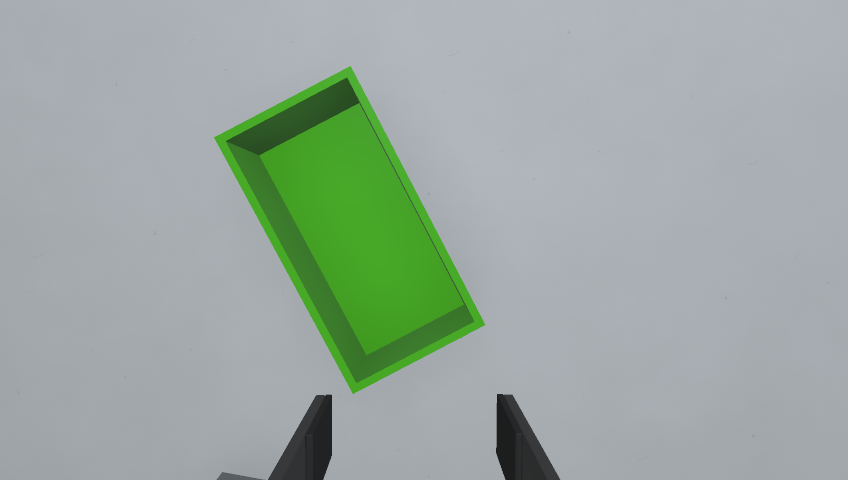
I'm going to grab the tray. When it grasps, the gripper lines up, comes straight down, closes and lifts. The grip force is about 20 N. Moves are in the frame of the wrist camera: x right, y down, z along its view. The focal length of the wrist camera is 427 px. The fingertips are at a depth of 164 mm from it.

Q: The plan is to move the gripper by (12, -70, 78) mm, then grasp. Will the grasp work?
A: Yes.
